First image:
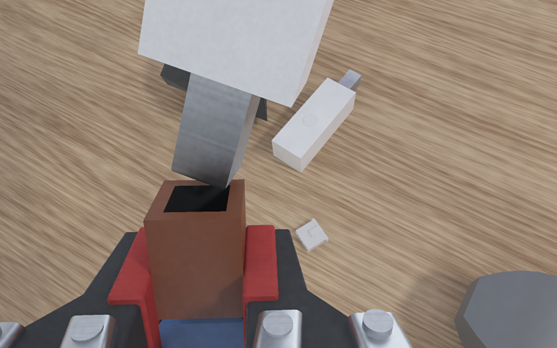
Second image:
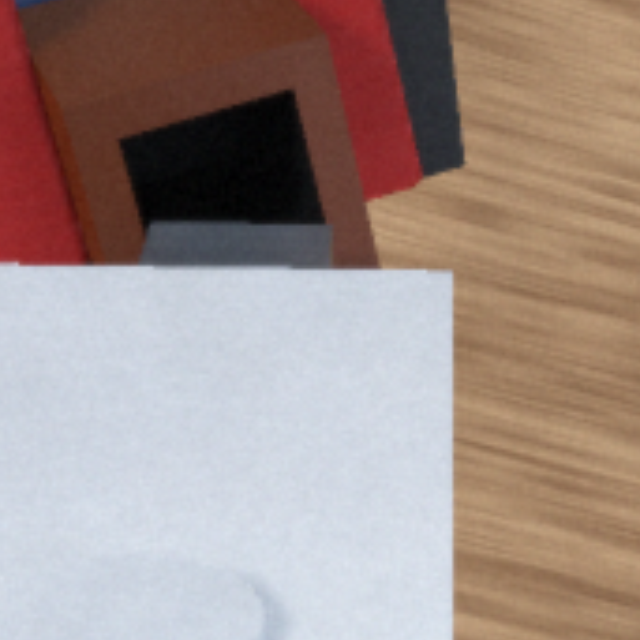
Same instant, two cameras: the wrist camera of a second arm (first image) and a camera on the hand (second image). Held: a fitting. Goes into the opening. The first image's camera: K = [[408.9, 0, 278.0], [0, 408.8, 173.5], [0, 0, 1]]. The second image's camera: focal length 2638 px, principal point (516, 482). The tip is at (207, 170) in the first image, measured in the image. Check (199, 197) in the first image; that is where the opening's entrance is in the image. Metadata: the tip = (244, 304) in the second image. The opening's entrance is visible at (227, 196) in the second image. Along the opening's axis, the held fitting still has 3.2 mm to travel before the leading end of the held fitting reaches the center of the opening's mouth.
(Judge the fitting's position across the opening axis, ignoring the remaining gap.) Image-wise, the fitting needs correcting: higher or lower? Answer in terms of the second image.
Higher
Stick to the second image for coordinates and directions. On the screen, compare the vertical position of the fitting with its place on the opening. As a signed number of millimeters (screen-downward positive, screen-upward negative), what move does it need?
-6 mm
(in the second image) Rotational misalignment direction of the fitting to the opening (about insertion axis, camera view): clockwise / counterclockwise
clockwise
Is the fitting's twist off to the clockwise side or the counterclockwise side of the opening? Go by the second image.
clockwise
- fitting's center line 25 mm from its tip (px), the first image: (238, 44)
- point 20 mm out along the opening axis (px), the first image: (190, 91)
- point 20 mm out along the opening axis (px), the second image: (308, 316)
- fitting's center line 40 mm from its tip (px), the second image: (183, 619)
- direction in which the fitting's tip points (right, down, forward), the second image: [-0.02, -0.43, 0.90]
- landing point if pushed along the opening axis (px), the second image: (232, 285)
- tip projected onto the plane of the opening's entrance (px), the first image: (208, 184)
